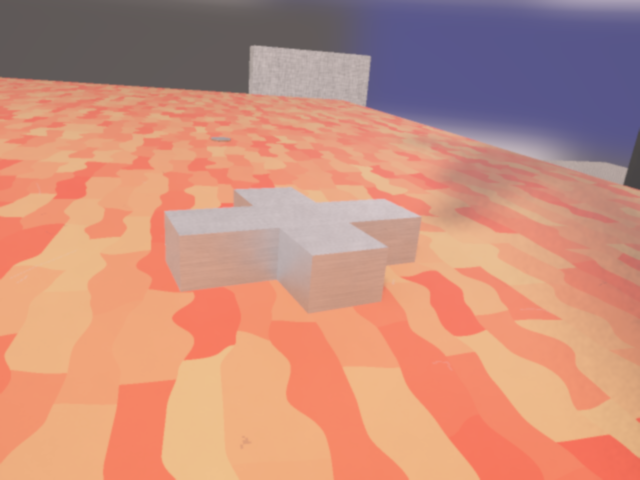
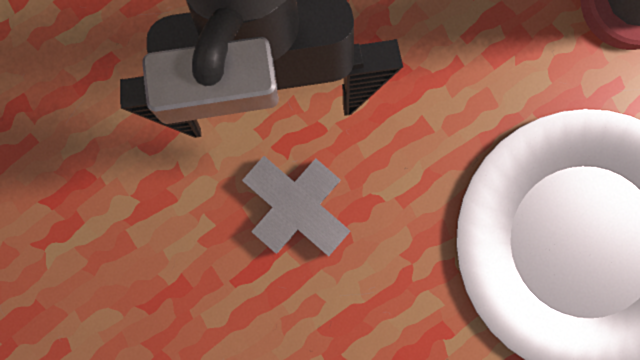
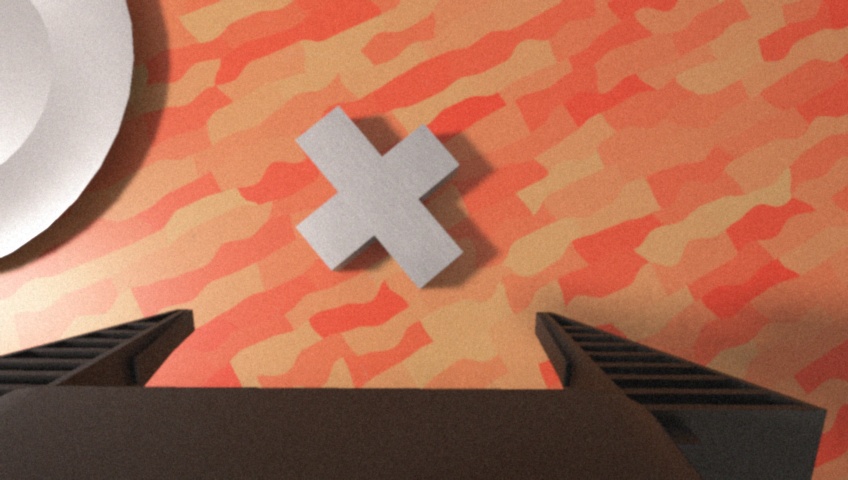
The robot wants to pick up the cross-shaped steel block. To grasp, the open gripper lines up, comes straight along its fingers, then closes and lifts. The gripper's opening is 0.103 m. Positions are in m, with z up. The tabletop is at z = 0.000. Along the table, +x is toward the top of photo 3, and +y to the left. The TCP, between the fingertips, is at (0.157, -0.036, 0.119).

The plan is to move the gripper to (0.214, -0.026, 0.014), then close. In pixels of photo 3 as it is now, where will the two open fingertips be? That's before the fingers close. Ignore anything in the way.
(271, 199) and (467, 201)

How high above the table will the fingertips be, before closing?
0.014 m

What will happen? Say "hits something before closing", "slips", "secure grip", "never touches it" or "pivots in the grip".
secure grip

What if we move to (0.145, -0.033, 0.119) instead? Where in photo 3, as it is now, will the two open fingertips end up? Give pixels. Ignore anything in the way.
(184, 360) and (527, 362)

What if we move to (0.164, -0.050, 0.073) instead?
(282, 297) and (543, 299)

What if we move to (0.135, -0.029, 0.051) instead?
(246, 363) and (484, 365)

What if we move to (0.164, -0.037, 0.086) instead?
(238, 297) and (516, 299)
